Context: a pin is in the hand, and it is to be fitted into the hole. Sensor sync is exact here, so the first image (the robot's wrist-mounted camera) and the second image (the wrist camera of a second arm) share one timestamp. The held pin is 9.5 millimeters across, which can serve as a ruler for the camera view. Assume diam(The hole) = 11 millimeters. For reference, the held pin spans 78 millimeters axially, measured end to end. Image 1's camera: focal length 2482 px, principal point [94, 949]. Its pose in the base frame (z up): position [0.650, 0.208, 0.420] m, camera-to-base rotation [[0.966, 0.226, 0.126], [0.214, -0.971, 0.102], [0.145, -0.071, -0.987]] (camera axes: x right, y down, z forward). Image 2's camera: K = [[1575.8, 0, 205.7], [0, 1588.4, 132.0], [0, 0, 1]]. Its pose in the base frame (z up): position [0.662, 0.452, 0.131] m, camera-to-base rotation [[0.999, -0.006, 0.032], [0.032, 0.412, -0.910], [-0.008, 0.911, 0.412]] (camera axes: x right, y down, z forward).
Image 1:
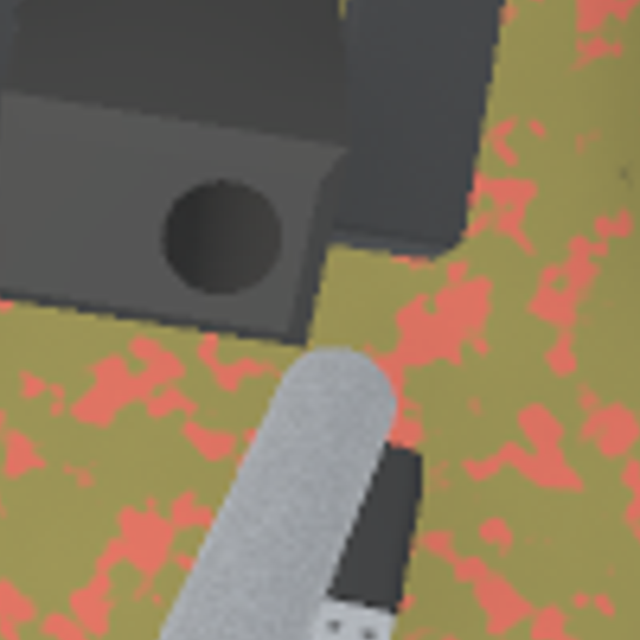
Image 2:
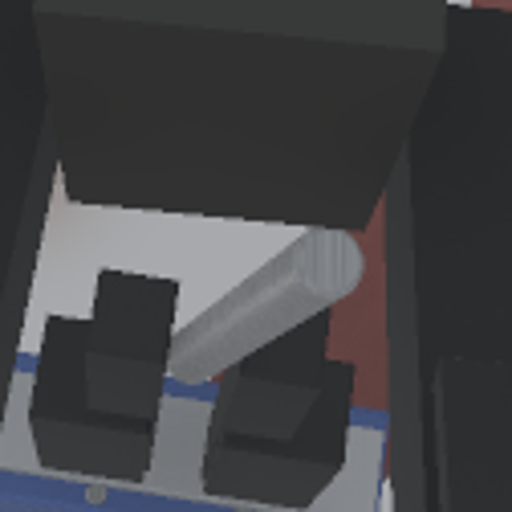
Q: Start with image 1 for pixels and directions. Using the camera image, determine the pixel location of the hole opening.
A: [221, 238]

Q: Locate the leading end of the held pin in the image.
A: [339, 397]

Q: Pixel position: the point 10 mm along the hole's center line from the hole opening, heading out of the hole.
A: [220, 287]

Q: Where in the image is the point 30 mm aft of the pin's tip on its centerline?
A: [257, 585]

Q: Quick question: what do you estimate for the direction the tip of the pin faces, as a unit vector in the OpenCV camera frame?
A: [0.27, -0.62, 0.74]

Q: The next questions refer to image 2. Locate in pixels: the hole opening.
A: [276, 146]

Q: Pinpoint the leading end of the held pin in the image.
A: [330, 260]

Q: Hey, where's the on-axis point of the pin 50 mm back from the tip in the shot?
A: [230, 329]

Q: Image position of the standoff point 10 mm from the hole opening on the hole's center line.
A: [270, 175]

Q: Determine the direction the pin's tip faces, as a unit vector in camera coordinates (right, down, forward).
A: [0.24, -0.29, -0.93]

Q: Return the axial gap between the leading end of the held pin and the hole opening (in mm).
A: 33 mm

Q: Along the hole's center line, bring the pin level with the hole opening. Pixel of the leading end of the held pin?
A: [361, 180]

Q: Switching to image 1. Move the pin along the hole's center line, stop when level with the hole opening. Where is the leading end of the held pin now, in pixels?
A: [331, 225]

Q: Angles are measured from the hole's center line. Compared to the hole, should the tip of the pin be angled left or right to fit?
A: Left.

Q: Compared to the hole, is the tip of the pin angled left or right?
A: Right.

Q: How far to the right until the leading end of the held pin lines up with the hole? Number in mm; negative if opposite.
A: -10

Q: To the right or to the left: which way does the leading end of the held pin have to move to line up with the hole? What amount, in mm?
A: Left, 10 mm

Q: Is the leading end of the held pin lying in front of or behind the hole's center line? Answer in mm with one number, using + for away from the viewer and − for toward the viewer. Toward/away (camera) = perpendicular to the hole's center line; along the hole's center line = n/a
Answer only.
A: -1

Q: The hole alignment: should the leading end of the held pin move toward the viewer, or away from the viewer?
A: Away
